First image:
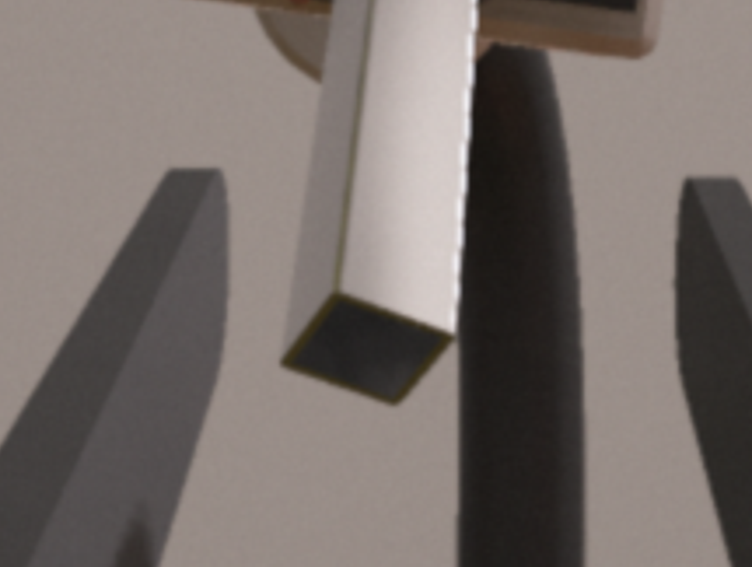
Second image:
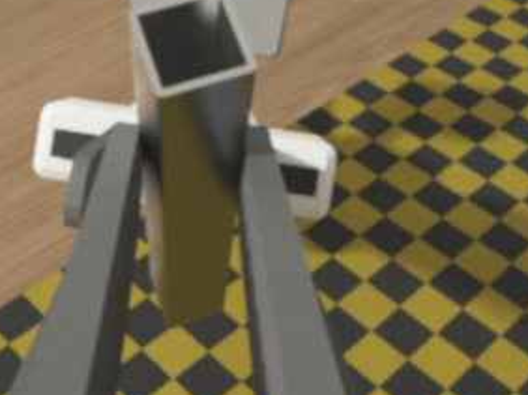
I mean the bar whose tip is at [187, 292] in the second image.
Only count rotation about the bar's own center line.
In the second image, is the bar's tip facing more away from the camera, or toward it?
away
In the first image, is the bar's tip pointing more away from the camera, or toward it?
toward
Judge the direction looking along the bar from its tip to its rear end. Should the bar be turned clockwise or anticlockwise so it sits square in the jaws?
anticlockwise
